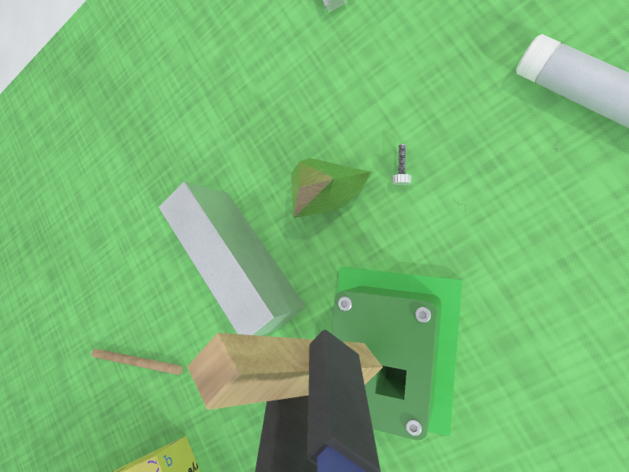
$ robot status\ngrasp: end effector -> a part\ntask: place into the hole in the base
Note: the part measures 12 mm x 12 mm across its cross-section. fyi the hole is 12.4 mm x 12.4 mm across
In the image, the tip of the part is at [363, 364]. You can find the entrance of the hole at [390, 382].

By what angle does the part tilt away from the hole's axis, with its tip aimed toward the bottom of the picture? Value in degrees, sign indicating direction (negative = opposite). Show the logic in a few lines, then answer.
Tip at [363, 364]
50 mm back along its center line: [294, 367]
If it were straight, that would be at [322, 409]
The difference has a component of 36.2 px toward the top of the picture
At about 3.46 px/mm, that's 36.2 / 3.46 = 10.5 mm
Its back end leans asin(10.5 / 50) = 12° that way, so its tip points toward the bottom of the picture
Final answer: 12
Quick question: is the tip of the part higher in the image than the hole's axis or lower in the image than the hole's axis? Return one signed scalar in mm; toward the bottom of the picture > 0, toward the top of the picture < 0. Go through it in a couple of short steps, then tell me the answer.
Tip at [363, 364], hole at [390, 382]
Gap along the axis ≈ 11.4 mm
Pushed straight in, it lands at [370, 358]
Its miss has a component of 21.9 px toward the top of the picture
Scale that way ≈ 2.38 px/mm
Offset = 21.9 / 2.38 = 9.2 mm
Final answer: -9.2
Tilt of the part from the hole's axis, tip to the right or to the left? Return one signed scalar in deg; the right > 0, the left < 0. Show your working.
Tip at [363, 364]
50 mm back along its center line: [294, 367]
If it were straight, that would be at [322, 409]
The difference has a component of 30.0 px to the left
At about 3.19 px/mm, that's 30.0 / 3.19 = 9.4 mm
Its back end leans asin(9.4 / 50) = 11° that way, so its tip points to the right
Final answer: 11
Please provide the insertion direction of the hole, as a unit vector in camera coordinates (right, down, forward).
[0.36, 0.05, 0.93]
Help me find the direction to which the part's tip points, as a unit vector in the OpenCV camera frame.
[0.52, 0.25, 0.82]
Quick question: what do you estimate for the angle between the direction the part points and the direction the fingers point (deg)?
44 degrees
